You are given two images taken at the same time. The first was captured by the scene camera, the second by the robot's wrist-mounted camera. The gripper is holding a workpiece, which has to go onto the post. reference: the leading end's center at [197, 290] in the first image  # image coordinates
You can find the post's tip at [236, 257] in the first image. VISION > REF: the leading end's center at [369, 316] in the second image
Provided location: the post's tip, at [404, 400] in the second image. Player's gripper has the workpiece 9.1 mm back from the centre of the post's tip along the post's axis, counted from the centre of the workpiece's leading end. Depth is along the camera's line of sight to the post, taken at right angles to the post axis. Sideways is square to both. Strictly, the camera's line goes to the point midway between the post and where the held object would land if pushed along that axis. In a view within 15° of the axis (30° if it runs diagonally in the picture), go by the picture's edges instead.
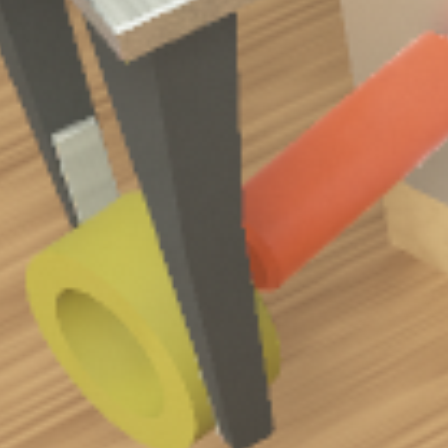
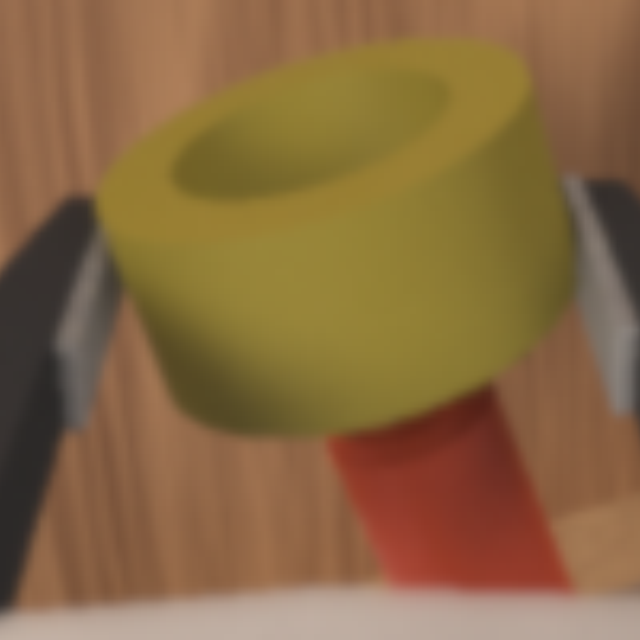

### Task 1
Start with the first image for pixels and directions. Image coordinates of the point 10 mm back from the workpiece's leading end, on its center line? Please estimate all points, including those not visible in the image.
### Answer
[151, 324]
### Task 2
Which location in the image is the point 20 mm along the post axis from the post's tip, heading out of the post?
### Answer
[151, 330]
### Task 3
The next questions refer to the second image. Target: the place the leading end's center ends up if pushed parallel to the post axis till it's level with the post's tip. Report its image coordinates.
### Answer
[404, 399]
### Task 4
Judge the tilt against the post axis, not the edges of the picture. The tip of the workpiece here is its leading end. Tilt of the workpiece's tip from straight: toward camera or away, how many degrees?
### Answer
Away, 2°
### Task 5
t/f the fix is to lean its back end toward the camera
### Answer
false
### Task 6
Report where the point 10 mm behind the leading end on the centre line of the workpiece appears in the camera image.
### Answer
[338, 219]
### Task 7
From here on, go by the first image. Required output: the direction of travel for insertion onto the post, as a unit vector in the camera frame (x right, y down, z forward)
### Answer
[0.55, -0.61, 0.58]
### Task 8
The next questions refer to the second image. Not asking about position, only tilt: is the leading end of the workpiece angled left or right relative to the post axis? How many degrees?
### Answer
4 degrees left
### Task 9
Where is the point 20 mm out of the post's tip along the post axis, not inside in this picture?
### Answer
[325, 213]
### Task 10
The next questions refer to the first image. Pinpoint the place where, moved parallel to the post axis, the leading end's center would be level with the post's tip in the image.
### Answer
[236, 257]
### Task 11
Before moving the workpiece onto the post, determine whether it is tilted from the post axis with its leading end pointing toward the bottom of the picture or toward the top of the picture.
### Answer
Down
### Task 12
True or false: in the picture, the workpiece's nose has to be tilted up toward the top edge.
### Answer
True
